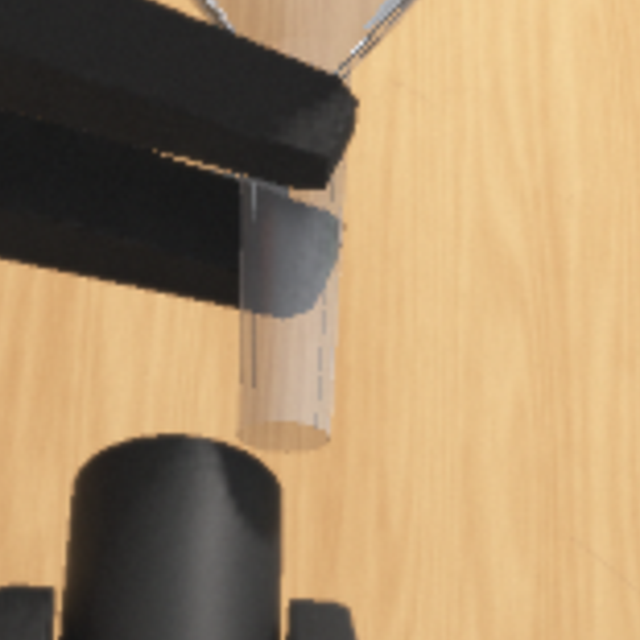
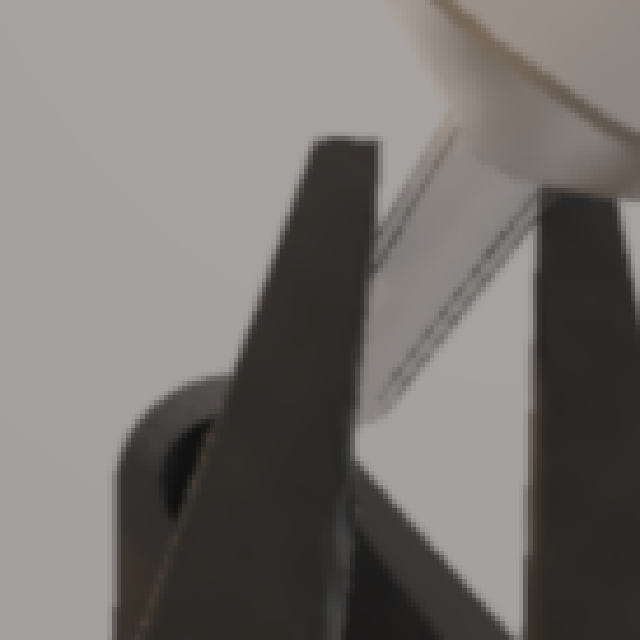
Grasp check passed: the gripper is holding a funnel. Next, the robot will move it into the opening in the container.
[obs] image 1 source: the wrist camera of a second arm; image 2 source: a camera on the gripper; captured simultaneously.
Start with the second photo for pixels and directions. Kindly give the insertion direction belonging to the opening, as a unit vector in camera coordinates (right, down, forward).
[-0.12, 0.69, 0.71]
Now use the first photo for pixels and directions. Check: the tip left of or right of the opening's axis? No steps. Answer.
right
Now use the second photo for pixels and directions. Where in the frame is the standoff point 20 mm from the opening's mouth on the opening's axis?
(251, 273)
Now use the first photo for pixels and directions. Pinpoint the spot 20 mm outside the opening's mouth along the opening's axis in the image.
(191, 255)
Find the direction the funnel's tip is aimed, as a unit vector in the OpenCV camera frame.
[-0.04, 0.90, -0.43]
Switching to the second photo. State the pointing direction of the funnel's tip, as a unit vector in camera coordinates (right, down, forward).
[-0.39, 0.64, 0.66]
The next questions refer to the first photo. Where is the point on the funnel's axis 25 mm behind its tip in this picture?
(297, 80)
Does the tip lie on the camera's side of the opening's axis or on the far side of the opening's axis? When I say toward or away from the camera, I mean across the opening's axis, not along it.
camera's side
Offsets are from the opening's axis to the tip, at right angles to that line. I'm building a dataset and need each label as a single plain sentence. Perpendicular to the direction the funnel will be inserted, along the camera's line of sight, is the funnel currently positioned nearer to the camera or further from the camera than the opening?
It is positioned nearer to the camera.
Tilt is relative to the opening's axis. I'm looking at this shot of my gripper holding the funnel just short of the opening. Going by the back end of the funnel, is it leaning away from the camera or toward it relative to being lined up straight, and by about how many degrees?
Toward the camera, 16°
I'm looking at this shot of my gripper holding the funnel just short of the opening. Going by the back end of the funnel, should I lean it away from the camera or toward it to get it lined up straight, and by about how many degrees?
Away from the camera, 16°
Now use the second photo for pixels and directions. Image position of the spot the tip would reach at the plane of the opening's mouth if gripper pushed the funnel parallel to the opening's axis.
(349, 388)
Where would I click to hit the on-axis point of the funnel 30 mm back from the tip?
(552, 80)
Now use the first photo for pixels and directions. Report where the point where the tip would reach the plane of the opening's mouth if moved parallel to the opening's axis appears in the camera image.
(283, 449)
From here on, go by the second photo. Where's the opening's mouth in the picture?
(237, 479)
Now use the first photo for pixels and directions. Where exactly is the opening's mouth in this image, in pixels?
(177, 496)
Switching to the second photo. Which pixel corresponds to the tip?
(350, 379)
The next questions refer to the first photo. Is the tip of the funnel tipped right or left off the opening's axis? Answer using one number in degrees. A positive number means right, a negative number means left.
0
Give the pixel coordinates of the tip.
(283, 437)
